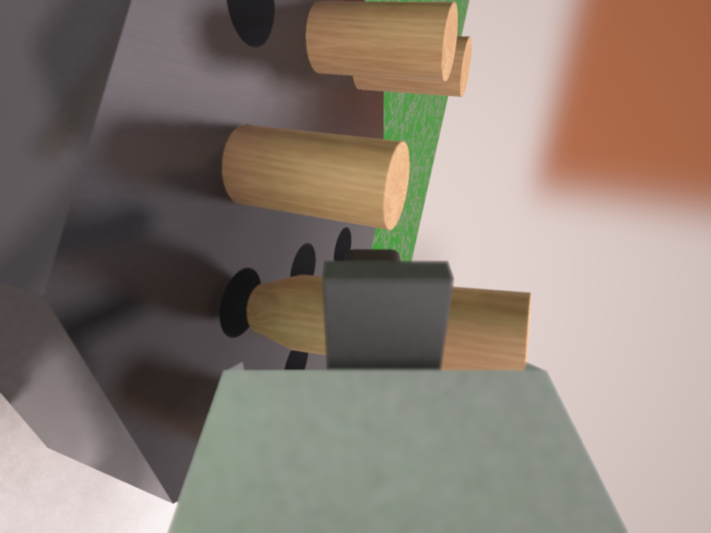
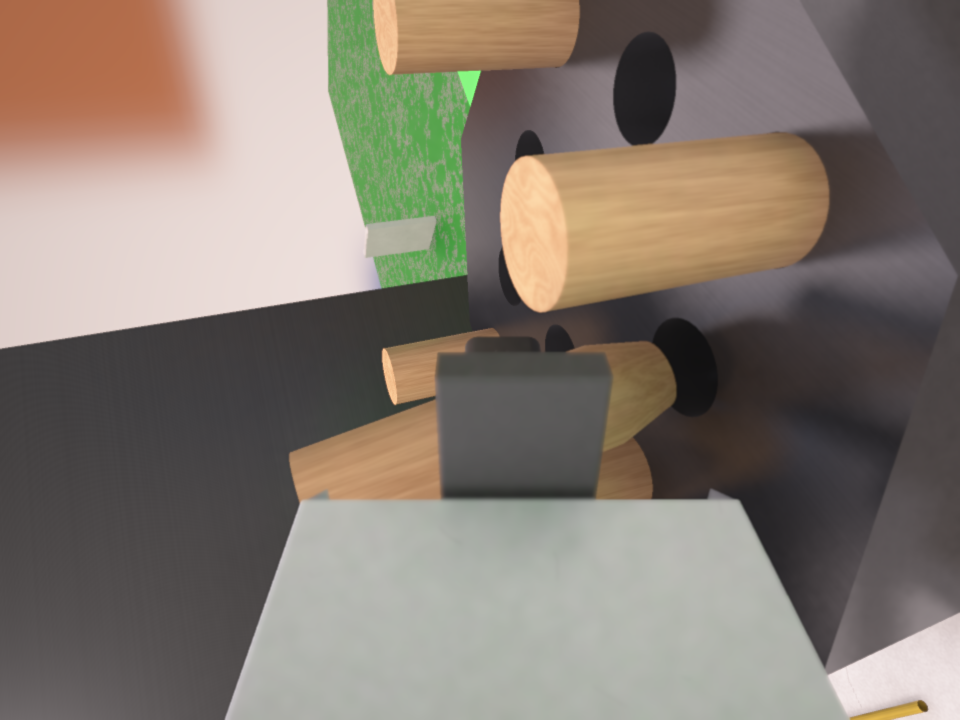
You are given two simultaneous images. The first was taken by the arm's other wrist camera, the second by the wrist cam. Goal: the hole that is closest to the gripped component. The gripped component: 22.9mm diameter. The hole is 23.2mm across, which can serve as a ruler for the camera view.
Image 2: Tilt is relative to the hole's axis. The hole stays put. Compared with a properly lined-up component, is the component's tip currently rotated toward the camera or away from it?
The tip is rotated 6° toward the camera.
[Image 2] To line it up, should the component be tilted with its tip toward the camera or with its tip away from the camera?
Tilt it 6° with its tip away from the camera.
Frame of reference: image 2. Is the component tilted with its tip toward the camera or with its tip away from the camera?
It's tilted 6° with its tip toward the camera.
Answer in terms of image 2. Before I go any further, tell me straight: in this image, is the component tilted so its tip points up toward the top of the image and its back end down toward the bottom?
Yes
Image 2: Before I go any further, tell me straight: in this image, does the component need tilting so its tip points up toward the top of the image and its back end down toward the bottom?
No
